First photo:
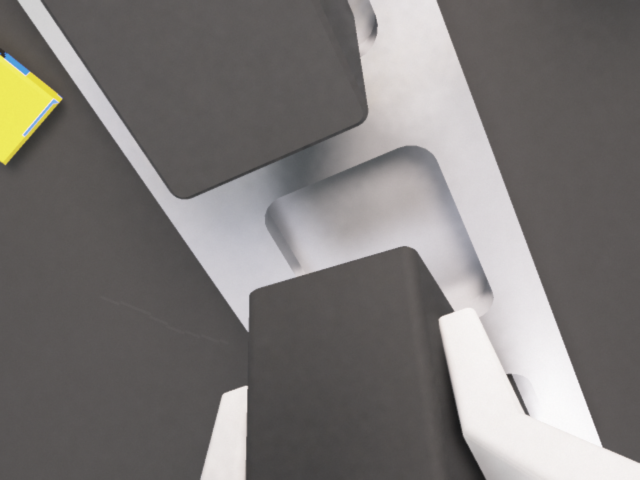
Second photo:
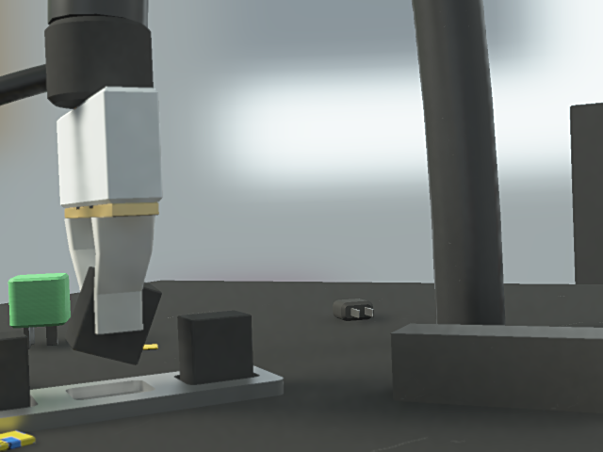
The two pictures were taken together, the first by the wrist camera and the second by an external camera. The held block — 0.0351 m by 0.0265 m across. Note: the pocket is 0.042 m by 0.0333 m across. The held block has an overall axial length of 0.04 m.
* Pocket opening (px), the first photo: (383, 261)
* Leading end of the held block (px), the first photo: (369, 318)
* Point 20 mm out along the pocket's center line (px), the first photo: (392, 330)
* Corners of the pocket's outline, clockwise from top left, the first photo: (254, 208), (426, 135), (500, 310), (348, 363)
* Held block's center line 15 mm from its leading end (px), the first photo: (378, 406)
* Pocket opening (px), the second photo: (110, 389)
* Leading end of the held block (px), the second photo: (100, 351)
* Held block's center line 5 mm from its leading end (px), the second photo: (103, 342)
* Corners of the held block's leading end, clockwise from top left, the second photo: (64, 338), (125, 353), (136, 365), (73, 350)
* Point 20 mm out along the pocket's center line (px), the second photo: (108, 351)
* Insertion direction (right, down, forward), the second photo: [0.04, 1.00, 0.02]
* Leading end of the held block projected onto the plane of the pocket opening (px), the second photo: (102, 391)
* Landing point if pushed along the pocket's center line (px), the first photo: (362, 247)
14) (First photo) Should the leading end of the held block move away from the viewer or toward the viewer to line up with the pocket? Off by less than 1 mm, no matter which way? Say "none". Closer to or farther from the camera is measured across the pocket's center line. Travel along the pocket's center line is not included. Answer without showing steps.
Away
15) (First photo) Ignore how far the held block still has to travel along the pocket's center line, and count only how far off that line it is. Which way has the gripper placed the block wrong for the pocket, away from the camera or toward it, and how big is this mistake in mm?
Toward the camera, 3.8 mm.
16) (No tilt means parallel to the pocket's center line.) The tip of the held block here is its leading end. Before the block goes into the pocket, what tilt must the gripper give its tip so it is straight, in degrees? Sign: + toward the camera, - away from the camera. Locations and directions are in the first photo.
-21°
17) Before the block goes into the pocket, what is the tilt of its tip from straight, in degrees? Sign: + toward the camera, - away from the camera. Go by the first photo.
+21°
